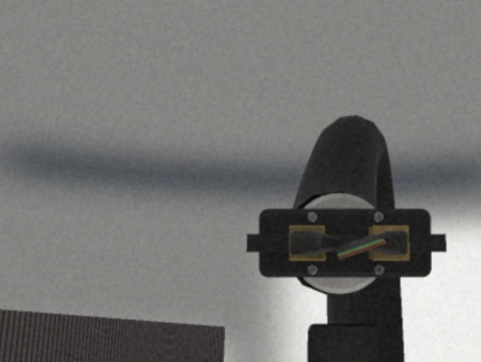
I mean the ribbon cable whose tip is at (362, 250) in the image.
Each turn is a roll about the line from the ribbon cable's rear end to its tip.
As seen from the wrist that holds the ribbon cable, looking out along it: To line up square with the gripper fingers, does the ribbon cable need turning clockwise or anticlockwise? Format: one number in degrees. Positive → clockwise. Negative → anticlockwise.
-19
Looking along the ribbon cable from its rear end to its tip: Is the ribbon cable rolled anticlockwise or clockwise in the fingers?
clockwise
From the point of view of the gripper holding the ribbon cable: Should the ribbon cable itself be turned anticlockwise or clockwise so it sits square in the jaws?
anticlockwise
